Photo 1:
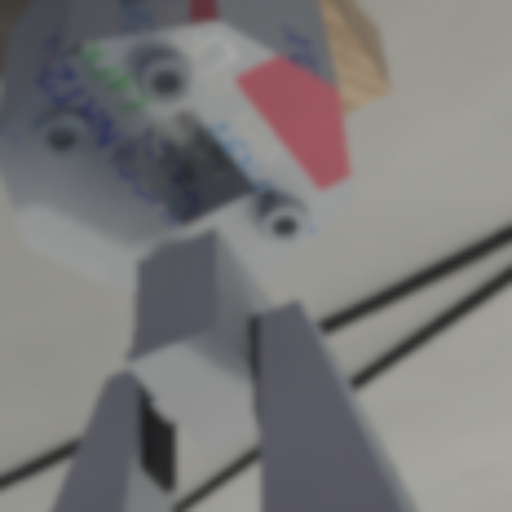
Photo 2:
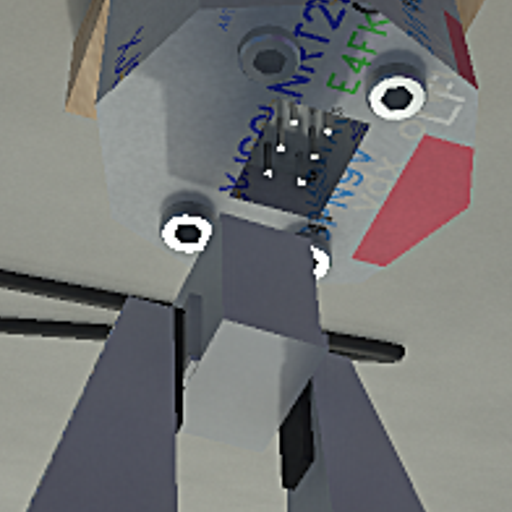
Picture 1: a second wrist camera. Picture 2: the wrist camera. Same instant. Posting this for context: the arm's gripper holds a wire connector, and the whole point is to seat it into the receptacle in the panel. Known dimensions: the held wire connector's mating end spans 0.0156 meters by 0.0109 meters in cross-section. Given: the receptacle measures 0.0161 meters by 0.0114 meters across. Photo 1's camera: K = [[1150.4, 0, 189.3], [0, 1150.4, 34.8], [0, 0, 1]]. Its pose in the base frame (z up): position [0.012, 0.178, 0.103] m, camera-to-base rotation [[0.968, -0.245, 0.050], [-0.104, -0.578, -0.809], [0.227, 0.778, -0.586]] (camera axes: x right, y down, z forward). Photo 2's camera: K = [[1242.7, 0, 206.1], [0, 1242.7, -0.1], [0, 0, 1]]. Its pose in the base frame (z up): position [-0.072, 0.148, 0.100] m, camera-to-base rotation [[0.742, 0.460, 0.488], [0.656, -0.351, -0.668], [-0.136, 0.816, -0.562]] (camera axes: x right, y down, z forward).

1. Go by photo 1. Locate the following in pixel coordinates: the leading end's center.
(208, 284)
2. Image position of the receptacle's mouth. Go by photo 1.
(186, 168)
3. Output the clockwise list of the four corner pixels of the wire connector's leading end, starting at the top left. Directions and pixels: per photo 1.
(137, 259), (215, 225), (277, 307), (201, 338)
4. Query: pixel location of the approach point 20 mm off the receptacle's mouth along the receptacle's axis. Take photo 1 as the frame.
(191, 288)
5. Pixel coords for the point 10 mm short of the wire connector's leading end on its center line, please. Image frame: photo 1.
(209, 345)
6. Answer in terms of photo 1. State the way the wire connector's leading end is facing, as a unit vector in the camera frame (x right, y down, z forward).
[0.00, -0.53, 0.85]
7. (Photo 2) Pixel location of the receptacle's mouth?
(298, 161)
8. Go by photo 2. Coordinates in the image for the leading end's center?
(240, 271)
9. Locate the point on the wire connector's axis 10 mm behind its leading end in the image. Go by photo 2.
(242, 338)
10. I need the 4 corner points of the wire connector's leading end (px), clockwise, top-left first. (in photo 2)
(221, 210), (311, 237), (257, 329), (171, 304)
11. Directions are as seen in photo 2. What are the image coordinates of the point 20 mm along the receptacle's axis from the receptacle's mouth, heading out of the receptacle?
(306, 292)
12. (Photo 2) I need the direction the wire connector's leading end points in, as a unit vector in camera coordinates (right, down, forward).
[0.00, -0.53, 0.85]
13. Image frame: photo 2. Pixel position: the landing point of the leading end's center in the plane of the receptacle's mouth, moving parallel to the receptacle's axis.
(239, 212)
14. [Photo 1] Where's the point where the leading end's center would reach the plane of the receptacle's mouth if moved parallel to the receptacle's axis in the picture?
(205, 229)
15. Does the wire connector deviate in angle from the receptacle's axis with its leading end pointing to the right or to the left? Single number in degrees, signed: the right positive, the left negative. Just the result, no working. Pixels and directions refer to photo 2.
-1
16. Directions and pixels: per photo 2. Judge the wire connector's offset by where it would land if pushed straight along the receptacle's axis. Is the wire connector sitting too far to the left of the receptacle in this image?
Yes
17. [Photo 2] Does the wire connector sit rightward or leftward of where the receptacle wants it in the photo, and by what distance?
Leftward, 7.2 mm
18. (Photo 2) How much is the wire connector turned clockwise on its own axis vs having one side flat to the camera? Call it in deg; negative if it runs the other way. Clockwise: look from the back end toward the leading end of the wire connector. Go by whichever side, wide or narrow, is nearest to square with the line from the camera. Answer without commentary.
24
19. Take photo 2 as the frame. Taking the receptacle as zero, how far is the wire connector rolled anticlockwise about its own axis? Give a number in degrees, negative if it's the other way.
-2
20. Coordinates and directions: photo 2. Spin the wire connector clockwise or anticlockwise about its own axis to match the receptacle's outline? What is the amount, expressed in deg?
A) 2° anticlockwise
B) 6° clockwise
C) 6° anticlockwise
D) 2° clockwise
A
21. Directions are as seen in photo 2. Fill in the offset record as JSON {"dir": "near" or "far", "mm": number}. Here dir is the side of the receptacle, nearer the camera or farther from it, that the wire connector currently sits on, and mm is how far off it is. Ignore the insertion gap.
{"dir": "far", "mm": 8.0}
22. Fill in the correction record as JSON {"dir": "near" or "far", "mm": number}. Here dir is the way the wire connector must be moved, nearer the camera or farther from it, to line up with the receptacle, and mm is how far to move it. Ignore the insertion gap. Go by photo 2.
{"dir": "near", "mm": 8.0}
